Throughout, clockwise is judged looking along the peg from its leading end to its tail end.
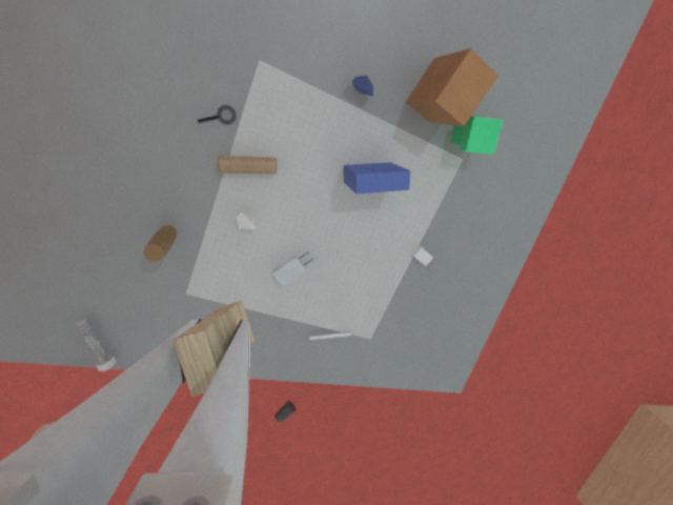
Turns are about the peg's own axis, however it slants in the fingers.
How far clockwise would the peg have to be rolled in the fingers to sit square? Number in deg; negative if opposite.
-18.9
